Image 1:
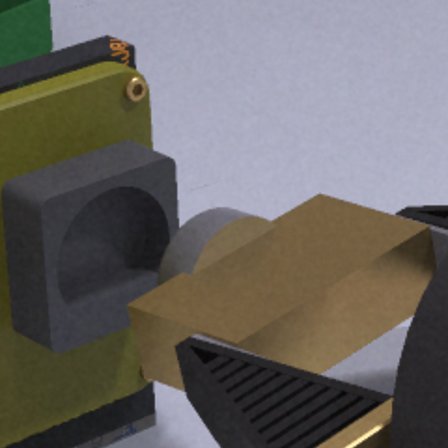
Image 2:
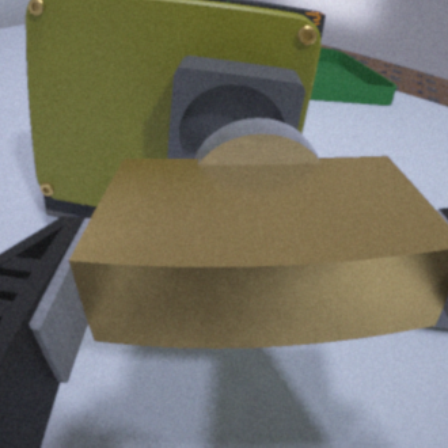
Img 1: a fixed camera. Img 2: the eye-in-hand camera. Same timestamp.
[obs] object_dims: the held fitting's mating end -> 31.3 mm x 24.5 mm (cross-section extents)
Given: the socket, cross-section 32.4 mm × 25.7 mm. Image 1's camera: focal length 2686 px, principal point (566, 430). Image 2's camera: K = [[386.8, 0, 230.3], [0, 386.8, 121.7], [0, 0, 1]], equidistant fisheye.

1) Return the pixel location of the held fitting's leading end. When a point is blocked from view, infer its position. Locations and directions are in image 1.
(208, 274)
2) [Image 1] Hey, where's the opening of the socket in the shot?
(114, 254)
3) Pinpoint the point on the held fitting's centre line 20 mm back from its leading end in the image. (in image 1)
(270, 295)
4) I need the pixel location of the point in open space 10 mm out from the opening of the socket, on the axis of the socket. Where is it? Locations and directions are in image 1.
(142, 268)
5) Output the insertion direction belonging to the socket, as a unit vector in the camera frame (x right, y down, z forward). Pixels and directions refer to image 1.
[-0.73, -0.34, 0.59]
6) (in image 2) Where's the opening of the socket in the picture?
(232, 135)
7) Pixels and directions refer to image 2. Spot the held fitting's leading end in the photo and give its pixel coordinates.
(255, 178)
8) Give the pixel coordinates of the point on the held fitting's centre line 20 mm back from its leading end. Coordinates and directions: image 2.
(263, 224)
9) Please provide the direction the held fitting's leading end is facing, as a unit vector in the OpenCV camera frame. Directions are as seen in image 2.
[-0.02, -0.32, 0.95]
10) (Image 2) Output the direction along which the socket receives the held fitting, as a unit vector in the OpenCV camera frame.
[0.02, -0.40, 0.92]
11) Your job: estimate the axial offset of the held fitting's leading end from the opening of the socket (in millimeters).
26 mm
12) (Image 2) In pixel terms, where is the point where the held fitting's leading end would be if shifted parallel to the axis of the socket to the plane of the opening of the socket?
(252, 131)
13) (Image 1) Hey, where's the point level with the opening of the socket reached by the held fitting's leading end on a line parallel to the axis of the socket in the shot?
(133, 239)
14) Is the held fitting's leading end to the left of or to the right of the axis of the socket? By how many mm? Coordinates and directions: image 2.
right, 6 mm
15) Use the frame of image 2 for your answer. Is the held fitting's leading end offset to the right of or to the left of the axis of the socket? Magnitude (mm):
right, 6 mm
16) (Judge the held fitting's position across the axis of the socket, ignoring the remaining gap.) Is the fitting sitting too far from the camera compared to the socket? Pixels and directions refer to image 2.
No
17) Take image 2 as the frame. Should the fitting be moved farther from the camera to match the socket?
Yes
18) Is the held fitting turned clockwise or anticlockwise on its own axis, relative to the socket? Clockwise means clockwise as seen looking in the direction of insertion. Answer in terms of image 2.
anticlockwise
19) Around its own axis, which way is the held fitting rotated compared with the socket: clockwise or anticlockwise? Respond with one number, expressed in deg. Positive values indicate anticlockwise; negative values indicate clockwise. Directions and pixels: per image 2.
7.6
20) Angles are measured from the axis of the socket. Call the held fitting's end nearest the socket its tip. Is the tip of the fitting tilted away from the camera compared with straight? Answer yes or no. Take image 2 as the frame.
yes
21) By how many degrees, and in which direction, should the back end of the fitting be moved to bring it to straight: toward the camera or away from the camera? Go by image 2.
4.5°, away from the camera
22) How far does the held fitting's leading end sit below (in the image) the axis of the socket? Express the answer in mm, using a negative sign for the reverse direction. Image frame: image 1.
-5
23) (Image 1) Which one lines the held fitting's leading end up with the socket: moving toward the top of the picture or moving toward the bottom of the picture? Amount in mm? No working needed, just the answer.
down, 5 mm
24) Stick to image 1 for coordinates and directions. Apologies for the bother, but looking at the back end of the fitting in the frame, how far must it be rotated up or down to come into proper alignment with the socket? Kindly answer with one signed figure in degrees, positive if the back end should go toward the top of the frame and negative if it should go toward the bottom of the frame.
-4.7°
